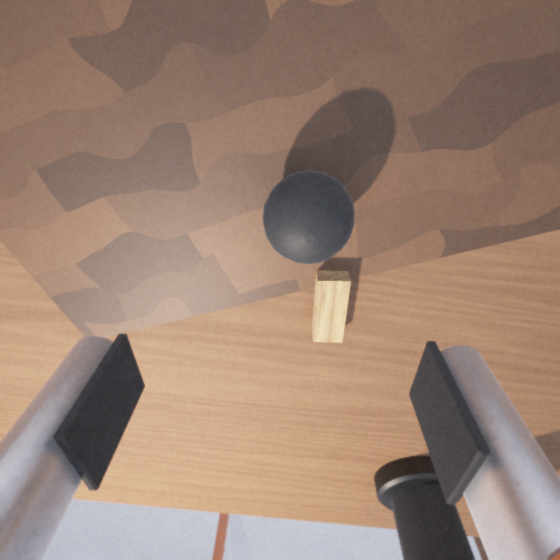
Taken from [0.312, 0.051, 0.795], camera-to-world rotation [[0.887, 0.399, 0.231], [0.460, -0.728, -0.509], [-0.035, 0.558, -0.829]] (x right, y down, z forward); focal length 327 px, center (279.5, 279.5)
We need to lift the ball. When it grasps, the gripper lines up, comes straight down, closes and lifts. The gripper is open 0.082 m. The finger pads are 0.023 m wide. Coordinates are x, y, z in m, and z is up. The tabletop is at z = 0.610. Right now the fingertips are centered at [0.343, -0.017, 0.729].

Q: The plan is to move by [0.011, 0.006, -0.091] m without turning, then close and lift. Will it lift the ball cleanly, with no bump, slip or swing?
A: Yes

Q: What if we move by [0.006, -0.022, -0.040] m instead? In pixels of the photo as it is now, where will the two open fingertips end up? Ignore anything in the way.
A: [174, 326] and [363, 330]
